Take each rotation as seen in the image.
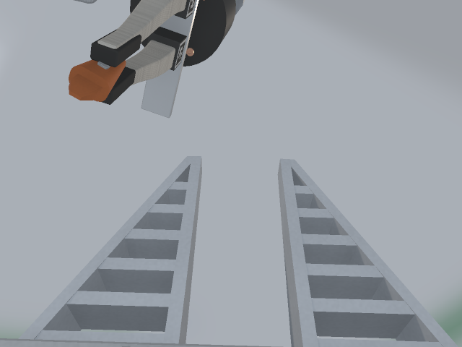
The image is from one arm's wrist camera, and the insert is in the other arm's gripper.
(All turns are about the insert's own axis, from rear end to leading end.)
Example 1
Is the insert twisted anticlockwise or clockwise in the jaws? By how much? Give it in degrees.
13° clockwise
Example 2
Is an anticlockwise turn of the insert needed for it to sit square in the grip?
yes
